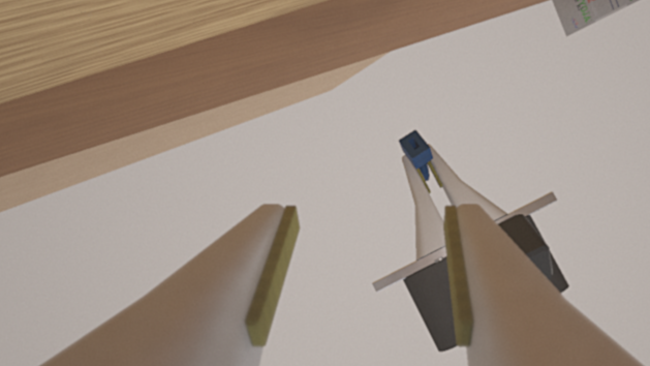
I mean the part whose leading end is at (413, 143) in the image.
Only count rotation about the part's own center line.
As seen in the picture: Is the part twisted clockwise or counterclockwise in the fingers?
Counterclockwise
